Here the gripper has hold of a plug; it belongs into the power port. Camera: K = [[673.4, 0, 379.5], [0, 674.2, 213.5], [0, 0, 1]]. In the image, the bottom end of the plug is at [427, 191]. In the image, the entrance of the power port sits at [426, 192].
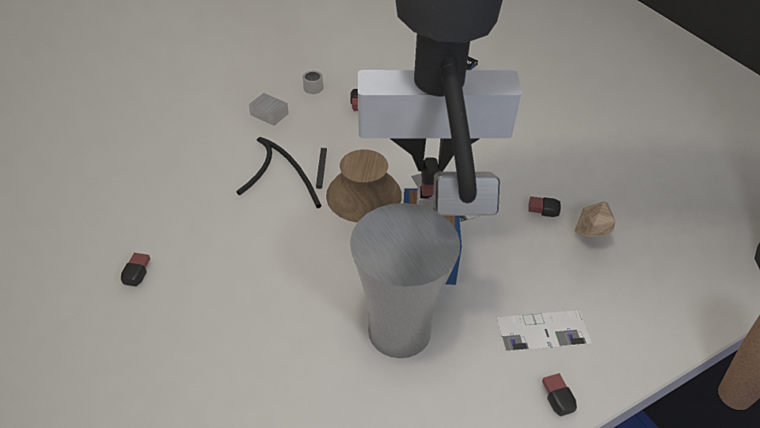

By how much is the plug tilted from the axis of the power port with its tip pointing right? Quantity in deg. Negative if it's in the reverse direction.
-2
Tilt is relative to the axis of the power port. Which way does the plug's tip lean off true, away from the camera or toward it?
Toward
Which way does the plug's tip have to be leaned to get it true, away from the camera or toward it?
Away
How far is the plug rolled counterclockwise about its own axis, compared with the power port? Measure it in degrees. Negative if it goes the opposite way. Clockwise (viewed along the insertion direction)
+2
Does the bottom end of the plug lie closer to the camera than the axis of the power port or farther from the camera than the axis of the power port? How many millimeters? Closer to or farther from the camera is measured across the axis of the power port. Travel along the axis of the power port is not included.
6.3 mm closer
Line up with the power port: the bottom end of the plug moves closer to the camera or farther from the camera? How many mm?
6.3 mm farther
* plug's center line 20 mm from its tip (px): [429, 174]
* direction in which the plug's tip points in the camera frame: [-0.07, 0.76, 0.64]
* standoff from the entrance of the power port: 7.6 mm
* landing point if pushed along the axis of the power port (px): [426, 196]
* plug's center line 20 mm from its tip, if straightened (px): [428, 175]
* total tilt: 7°
